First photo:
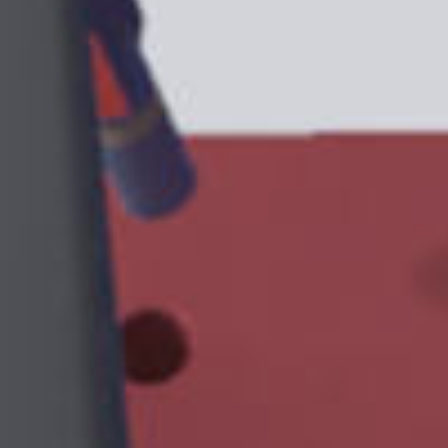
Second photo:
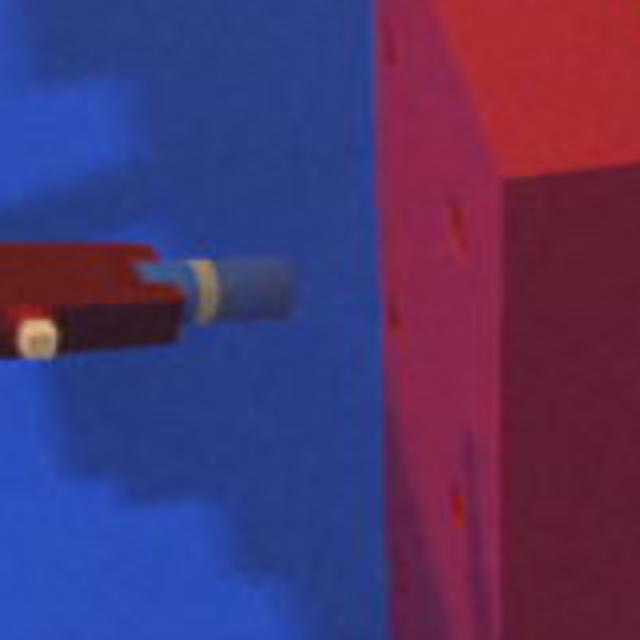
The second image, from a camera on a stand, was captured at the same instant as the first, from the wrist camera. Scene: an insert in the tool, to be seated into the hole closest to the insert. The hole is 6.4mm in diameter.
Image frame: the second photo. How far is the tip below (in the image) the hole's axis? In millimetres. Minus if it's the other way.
3.5
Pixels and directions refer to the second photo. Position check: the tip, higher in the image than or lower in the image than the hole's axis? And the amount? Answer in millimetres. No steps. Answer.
Lower, 3.5 mm
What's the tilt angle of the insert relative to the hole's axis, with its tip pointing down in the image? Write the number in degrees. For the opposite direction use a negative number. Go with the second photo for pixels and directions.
4.7
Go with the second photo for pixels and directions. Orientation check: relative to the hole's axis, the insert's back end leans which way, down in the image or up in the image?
Up
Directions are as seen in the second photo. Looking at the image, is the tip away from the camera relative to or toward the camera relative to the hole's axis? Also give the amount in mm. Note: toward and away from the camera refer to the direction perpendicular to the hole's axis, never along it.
Toward, 1.7 mm
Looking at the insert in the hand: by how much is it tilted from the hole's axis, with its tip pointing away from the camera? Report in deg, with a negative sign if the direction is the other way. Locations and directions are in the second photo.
19.4
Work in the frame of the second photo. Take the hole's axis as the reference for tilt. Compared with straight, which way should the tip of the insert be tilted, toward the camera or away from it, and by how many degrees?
Toward the camera, 19.4°
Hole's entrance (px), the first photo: (151, 346)
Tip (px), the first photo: (161, 190)
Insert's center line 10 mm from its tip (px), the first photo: (117, 96)
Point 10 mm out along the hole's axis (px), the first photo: (141, 285)
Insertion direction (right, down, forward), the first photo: [0.00, 0.69, 0.72]
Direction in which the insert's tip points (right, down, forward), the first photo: [0.26, 0.81, 0.53]
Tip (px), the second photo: (281, 288)
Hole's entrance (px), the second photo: (456, 228)
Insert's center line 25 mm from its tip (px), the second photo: (41, 298)
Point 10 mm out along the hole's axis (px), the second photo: (356, 241)
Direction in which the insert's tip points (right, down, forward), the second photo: [0.87, -0.10, 0.48]
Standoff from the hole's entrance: 18.0 mm
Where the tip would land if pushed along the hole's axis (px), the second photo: (464, 264)
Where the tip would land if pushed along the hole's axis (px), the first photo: (177, 305)
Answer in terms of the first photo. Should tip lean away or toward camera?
away
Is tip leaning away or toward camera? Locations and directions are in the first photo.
toward
